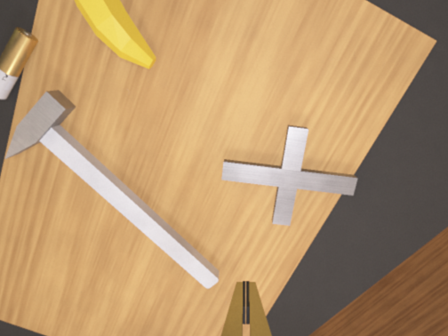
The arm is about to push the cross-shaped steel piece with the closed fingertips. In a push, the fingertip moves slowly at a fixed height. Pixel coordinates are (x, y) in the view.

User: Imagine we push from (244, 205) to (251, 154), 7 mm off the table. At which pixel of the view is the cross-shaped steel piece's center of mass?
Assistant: (288, 177)

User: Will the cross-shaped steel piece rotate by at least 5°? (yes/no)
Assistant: yes
